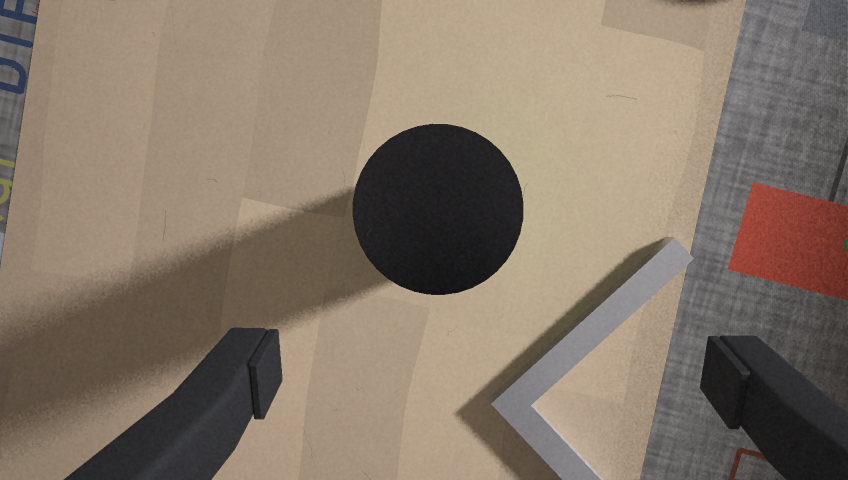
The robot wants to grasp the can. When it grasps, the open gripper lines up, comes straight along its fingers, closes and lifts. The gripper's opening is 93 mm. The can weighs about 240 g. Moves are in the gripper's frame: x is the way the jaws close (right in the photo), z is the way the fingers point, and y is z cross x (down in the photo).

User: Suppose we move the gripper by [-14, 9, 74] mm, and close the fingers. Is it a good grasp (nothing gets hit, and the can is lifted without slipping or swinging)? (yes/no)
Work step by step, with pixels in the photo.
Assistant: Open fingertips: [298, 271] and [571, 274]
Their height above the table: 115 mm
Way in: clear.
The fingers overlap it by 19 mm from their tips.
They meet a corner or a slope.
That's too steep for friction to hold.
Answer: no

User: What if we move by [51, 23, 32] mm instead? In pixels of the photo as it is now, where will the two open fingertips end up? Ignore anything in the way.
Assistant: [495, 375] and [832, 381]

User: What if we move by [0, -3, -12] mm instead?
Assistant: [264, 370] and [729, 378]

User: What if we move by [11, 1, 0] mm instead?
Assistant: [328, 358] and [752, 365]

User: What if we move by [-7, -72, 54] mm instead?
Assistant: [285, 17] and [632, 16]

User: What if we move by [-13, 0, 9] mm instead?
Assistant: [234, 335] and [628, 341]
